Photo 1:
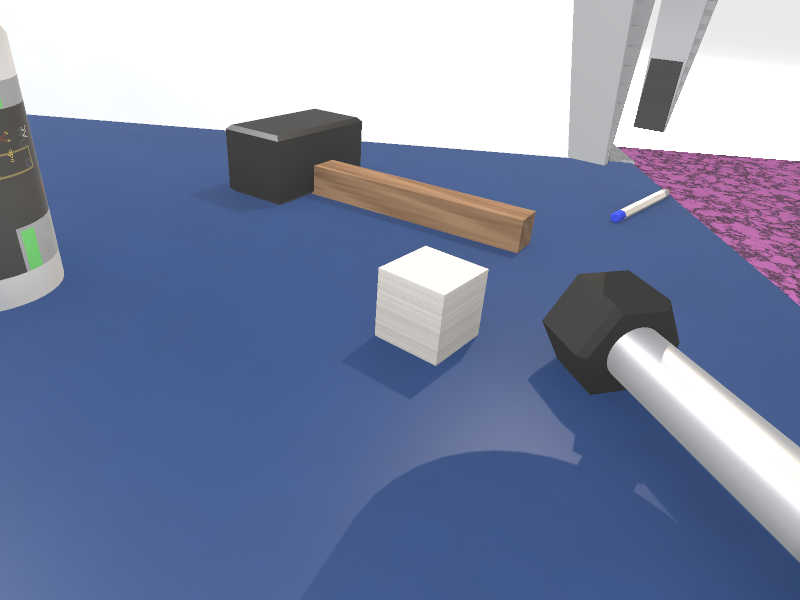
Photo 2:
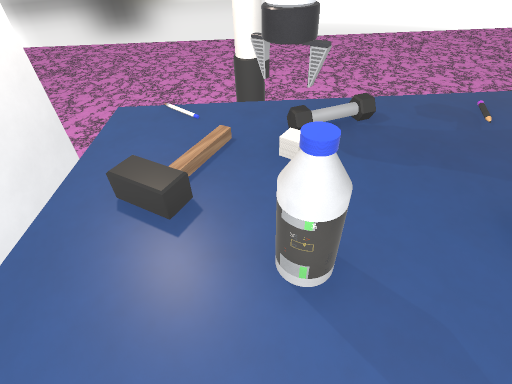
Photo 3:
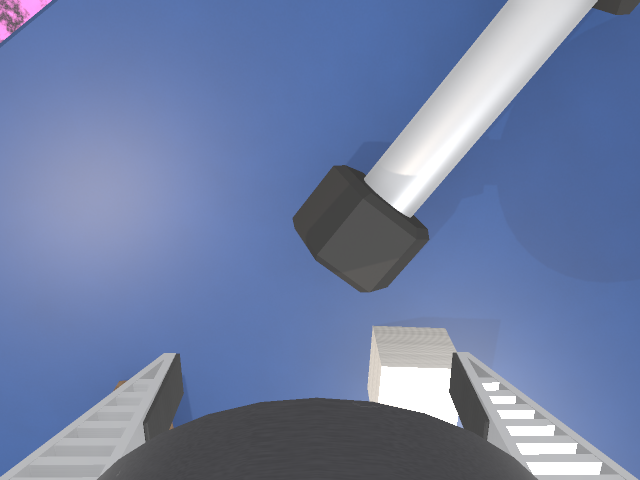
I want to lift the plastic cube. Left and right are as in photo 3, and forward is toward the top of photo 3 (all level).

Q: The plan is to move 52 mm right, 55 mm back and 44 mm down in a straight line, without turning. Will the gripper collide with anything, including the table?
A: No
